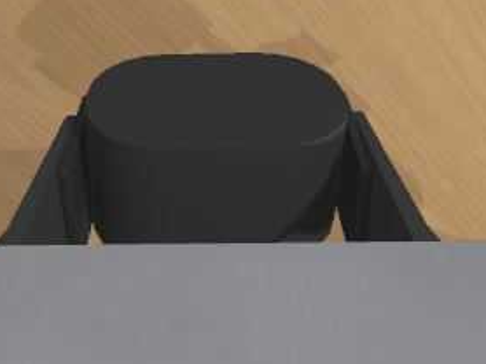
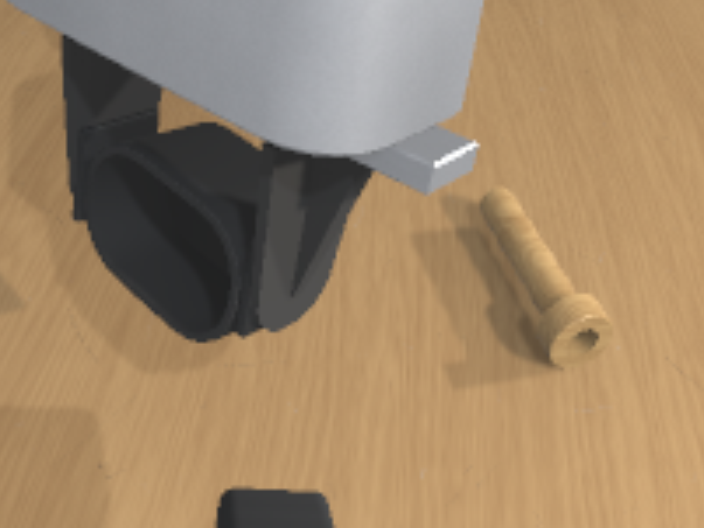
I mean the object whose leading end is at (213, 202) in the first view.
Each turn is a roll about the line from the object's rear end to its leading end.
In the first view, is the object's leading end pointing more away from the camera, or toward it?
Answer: away

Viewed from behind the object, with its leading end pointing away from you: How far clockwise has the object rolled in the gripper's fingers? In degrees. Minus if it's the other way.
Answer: -5
